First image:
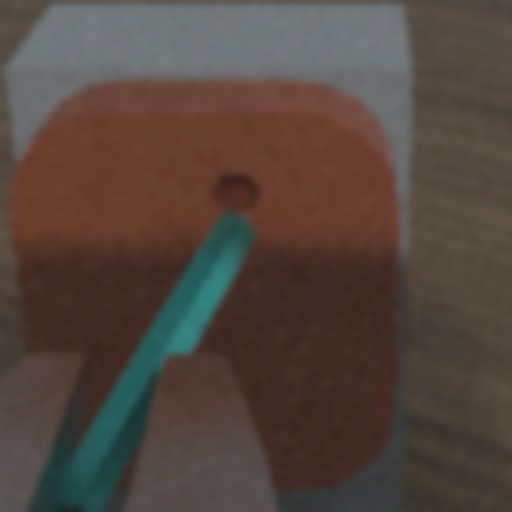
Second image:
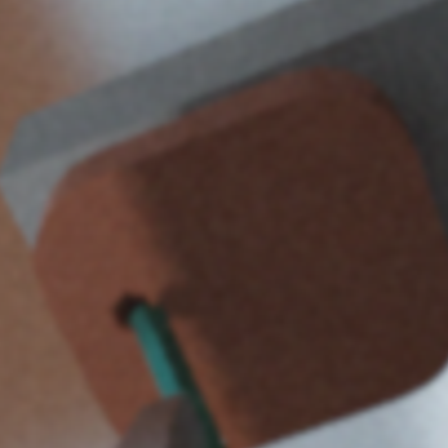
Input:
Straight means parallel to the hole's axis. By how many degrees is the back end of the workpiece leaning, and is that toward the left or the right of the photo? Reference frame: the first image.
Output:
13°, toward the left.
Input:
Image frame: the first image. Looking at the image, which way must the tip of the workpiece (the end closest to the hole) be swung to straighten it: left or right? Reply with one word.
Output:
left
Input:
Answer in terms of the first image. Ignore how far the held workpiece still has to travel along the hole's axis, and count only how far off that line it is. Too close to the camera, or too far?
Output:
Too far.
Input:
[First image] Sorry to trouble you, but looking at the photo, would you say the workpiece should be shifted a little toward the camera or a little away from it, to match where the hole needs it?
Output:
toward
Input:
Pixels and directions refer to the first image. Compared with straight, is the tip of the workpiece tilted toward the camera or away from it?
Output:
The tip is tilted 15° toward the camera.
